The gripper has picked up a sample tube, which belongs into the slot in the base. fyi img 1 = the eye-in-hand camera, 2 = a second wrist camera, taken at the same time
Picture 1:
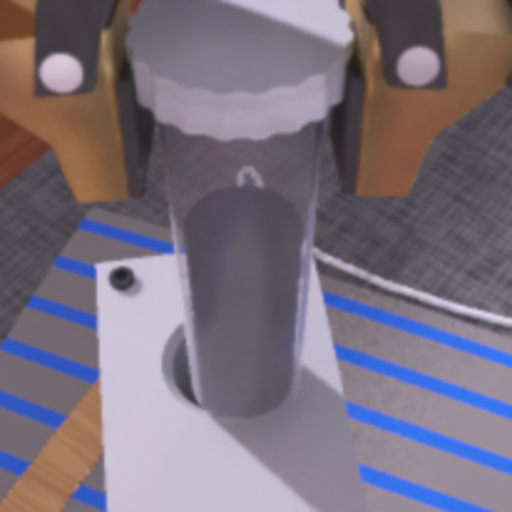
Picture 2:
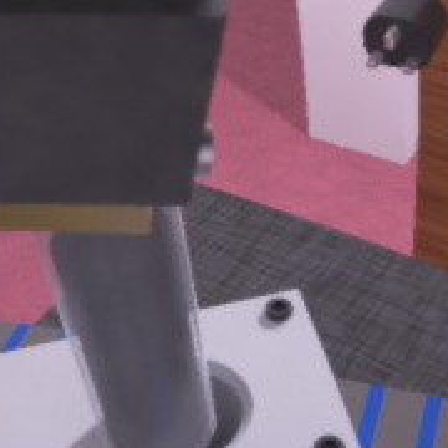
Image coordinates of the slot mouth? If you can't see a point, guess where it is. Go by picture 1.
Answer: (225, 360)
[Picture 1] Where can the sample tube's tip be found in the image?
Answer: (246, 380)
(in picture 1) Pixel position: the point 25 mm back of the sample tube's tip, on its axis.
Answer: (244, 305)
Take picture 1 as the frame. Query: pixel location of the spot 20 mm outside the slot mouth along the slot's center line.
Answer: (222, 300)
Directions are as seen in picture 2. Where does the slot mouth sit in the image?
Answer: (184, 409)
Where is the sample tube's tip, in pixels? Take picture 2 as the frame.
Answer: (158, 428)
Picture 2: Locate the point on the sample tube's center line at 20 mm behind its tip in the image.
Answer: (140, 353)
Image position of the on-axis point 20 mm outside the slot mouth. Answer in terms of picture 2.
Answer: (168, 333)
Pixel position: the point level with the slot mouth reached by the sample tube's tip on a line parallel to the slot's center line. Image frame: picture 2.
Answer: (158, 429)
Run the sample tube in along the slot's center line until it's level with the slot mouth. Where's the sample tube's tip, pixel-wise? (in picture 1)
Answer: (246, 381)
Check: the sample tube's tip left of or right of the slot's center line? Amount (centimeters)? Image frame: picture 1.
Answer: 0.39 cm right
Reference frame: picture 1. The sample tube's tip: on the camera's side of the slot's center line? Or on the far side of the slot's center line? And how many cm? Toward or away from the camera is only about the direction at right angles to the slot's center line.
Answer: 0.50 cm to the camera's side
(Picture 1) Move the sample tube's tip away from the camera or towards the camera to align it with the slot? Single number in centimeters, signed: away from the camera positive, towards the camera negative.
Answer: 0.50
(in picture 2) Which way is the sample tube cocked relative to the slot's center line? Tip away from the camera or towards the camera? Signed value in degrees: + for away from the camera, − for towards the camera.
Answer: 0
